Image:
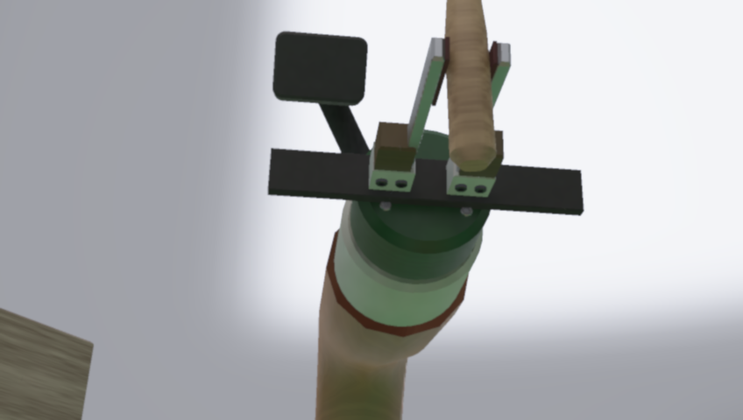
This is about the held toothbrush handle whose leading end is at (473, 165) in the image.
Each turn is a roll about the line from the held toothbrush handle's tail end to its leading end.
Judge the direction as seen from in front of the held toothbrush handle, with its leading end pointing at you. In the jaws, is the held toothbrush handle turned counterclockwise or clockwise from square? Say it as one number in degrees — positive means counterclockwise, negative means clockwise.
13

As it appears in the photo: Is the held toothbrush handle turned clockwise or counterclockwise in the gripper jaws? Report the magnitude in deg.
13° counterclockwise

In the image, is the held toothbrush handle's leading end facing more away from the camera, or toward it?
Toward

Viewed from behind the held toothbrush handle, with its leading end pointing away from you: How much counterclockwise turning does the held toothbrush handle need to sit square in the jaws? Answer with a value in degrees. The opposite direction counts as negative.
13

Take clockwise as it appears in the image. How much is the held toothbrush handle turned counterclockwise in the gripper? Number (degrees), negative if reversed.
13
